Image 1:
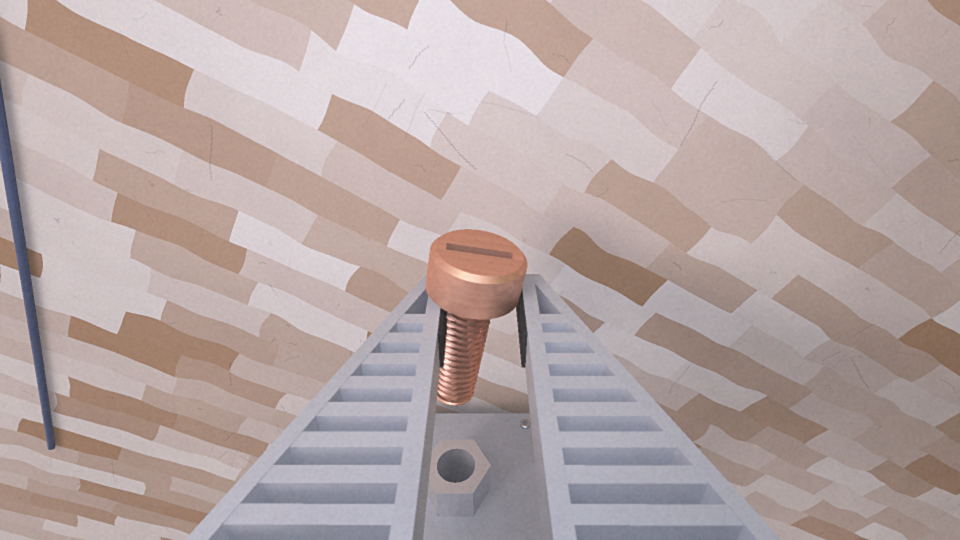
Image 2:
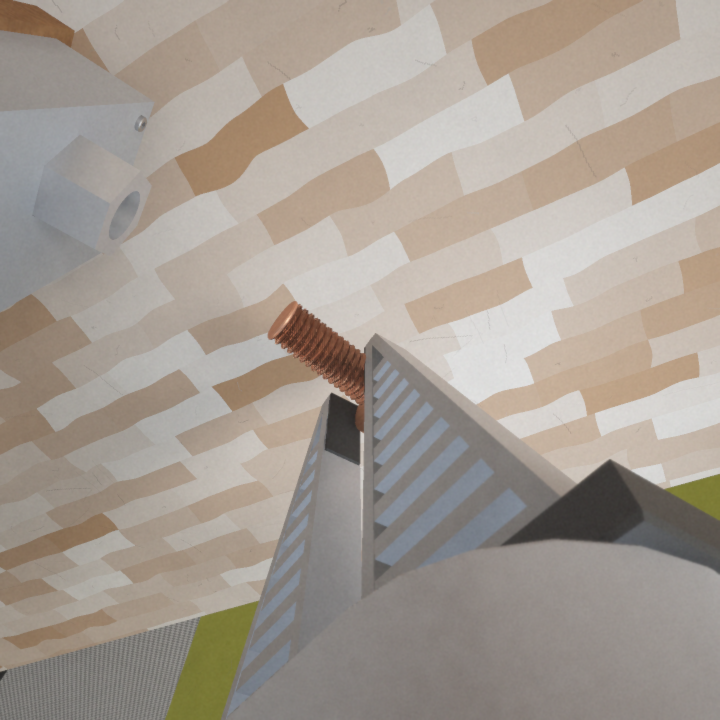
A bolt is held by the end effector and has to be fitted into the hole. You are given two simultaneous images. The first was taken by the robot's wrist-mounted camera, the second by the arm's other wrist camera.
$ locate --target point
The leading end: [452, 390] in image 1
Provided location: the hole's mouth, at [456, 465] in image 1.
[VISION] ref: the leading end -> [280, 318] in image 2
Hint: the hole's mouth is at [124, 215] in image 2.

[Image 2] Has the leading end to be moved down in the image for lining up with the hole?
no
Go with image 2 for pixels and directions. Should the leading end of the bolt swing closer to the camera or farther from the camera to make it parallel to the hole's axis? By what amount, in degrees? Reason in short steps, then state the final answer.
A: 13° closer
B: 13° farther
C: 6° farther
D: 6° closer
If it were straight, the bolt would be seen about 93° from end-on
It's seen about 99° from end-on
Its tail end leans 99 - 93 = 6° farther from the camera, so its leading end points closer to the camera
Answer: C
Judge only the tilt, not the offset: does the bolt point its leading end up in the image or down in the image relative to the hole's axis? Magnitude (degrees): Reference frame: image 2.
8° up
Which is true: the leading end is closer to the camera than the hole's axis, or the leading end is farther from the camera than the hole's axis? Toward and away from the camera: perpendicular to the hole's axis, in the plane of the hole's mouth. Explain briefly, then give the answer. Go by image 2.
Image 2: leading end at [280, 318], hole at [124, 215]
Image 1: leading end at [452, 390], hole at [456, 465]
Let g be the gap along the axis, d the offset away from image 2's camera, and s the offset downward in image 2
s ≈ 3.0 mm
In image 2 it looks 39.3 mm out along the axis: 0.96 g + 0.29 d = 39.3
In image 1 it looks 0.1 mm across the axis (right is positive): 0.54 d + 0.84 s = 0.1
Solving: g = 42.3 mm, d = -4.5 mm
Answer: closer
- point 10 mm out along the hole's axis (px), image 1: [455, 446]
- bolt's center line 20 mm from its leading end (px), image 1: [463, 335]
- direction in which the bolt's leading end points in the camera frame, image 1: [-0.17, 0.83, 0.53]
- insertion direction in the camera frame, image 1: [0.00, 0.82, 0.57]
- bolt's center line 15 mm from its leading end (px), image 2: [327, 353]
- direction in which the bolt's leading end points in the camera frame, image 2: [-0.74, -0.57, -0.35]
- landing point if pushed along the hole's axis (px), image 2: [112, 223]
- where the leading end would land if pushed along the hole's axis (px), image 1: [457, 479]
